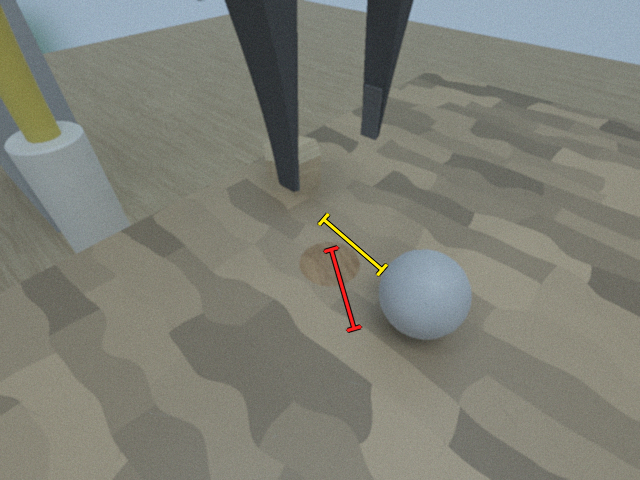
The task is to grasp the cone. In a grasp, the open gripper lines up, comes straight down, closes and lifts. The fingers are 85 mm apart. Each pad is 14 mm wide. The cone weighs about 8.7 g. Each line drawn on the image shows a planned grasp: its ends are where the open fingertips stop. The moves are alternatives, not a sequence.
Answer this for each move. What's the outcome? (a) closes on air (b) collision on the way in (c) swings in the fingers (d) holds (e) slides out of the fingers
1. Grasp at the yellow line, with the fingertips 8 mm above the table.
a
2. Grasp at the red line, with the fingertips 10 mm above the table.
b
